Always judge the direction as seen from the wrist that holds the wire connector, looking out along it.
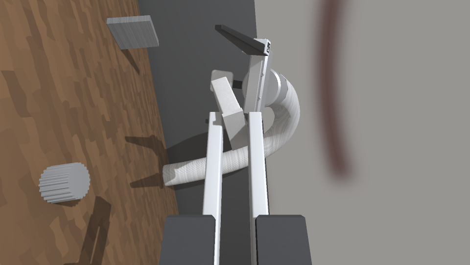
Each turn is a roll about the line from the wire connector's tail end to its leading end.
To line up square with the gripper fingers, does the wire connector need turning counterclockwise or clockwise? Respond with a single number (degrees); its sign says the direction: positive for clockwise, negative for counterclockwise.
9
